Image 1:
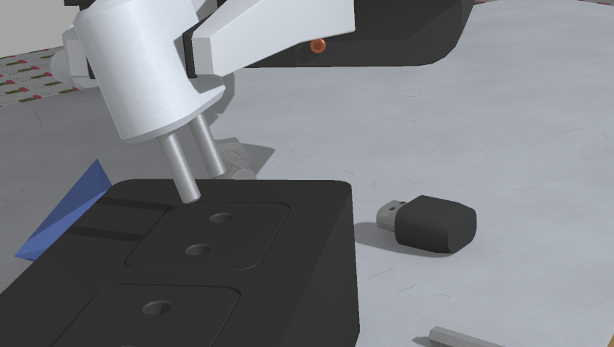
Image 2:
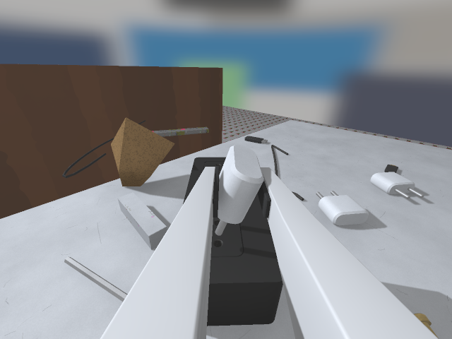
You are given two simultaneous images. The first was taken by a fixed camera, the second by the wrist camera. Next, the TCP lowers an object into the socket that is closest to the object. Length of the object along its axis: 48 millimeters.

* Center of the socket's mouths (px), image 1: x=211, y=233
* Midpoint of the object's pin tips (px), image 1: x=206, y=188
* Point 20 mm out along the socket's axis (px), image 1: x=202, y=153
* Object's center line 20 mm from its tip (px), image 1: x=174, y=109
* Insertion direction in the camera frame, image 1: [0.07, 0.94, 0.34]
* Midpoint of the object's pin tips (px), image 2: x=218, y=221
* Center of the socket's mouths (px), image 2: x=217, y=232
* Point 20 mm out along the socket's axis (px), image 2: x=217, y=208
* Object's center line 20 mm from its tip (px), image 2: x=229, y=198
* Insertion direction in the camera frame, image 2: [-0.02, 0.89, 0.46]
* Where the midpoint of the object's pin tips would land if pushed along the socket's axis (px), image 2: x=218, y=234
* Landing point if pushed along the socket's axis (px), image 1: x=210, y=230
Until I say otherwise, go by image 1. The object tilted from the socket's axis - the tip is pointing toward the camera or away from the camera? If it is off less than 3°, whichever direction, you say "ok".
Toward
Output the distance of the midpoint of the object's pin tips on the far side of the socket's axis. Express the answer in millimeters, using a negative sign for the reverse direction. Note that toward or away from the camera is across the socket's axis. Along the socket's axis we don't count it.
1.7
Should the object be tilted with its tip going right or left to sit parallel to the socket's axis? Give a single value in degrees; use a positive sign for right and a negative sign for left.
-16
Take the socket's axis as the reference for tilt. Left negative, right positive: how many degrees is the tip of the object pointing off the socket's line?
16°
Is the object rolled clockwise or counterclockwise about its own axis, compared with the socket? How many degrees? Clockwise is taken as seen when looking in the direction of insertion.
Clockwise, 1°
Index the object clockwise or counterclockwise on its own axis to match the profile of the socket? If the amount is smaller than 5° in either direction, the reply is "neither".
neither
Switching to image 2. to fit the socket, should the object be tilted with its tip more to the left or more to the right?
right
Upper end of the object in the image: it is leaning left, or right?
right
